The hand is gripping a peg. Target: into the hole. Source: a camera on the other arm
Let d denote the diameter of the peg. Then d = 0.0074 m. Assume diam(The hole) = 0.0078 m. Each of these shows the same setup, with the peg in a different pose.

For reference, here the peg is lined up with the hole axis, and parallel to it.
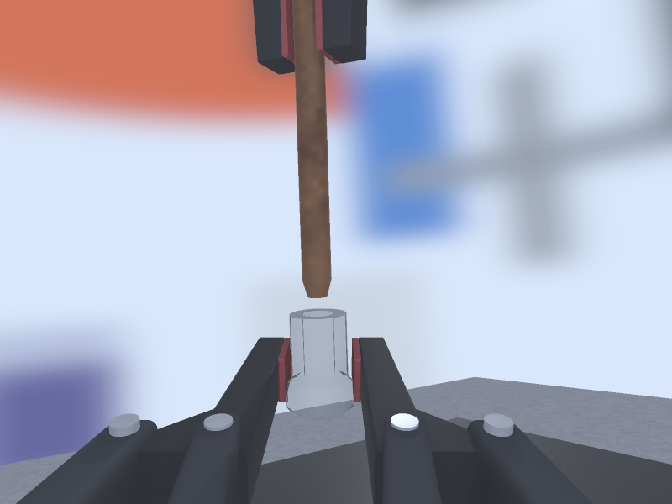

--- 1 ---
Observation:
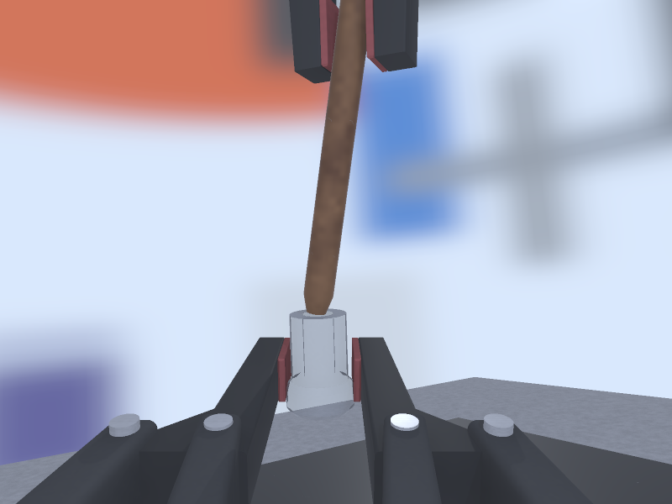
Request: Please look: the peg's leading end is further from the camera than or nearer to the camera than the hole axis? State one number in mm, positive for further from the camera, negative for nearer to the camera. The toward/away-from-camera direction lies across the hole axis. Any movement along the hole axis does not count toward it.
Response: -1
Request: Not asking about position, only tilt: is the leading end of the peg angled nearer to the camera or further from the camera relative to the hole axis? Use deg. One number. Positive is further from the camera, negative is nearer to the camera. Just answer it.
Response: 5.5
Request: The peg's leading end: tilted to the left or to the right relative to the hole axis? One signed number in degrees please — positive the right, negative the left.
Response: -9.0
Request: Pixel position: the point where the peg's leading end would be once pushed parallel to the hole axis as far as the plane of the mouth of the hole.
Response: (316, 314)
